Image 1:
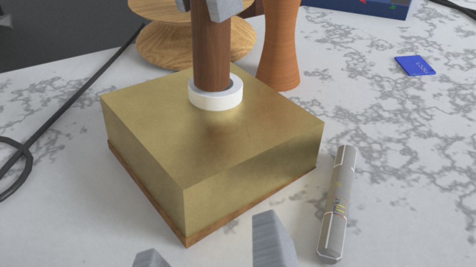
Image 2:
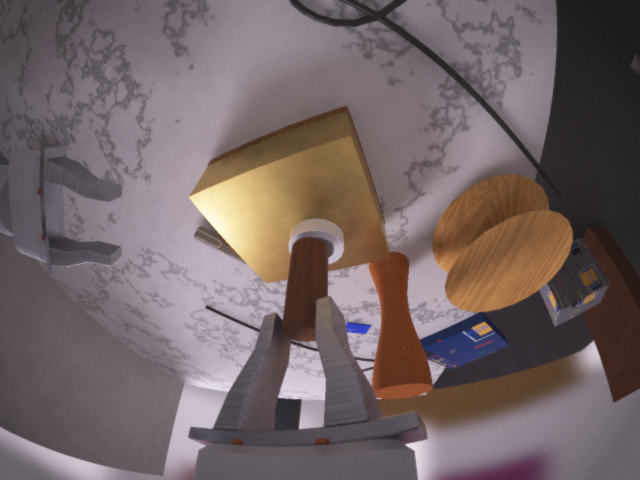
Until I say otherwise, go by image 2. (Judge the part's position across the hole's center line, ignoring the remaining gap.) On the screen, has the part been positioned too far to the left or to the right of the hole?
It has been positioned too far to the left.

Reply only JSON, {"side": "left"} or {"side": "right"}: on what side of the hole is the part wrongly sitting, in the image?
{"side": "left"}

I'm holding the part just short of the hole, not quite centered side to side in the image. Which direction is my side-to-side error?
Leftward.

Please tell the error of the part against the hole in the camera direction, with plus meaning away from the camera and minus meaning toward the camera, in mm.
-3.1 mm

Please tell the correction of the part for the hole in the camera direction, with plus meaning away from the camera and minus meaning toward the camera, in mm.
+3.1 mm

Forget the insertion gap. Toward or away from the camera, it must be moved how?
Away from the camera
